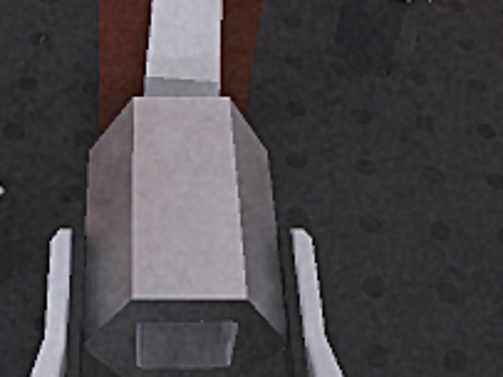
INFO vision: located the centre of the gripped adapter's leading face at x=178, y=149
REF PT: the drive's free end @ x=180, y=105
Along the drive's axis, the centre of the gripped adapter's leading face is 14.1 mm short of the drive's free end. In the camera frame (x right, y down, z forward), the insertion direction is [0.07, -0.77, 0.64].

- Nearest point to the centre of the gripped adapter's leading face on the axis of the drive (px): x=176, y=167
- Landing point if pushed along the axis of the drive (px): x=182, y=87

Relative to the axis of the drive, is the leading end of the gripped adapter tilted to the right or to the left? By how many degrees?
4 deg left

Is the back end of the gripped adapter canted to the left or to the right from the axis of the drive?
Right
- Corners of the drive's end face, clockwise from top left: x=145, y=76, x=220, y=82, x=213, y=133, x=142, y=127

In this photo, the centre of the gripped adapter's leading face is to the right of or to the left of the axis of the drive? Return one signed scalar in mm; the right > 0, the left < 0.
0

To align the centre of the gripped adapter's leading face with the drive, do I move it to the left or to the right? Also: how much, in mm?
0 mm
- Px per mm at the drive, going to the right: 5.8
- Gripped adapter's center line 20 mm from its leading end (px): x=182, y=254

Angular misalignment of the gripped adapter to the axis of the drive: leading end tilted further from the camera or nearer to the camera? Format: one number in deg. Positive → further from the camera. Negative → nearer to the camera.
0

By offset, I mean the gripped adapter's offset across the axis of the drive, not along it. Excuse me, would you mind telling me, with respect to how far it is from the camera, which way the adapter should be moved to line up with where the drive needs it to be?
Farther from the camera
